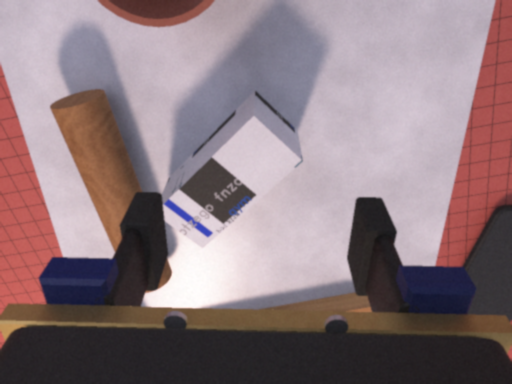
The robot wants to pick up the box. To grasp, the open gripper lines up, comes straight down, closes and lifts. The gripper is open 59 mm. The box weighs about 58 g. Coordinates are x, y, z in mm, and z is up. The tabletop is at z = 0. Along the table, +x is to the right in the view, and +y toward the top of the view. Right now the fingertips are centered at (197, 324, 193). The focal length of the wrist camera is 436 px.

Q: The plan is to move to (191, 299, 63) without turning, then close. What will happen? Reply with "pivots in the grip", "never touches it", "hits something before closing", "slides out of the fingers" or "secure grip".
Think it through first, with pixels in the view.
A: Open fingertips: (202, 135) and (300, 137)
Their height above the table: 63 mm
Way in: clear.
Between the pads: nothing. They close 11 mm short of it.
Answer: never touches it
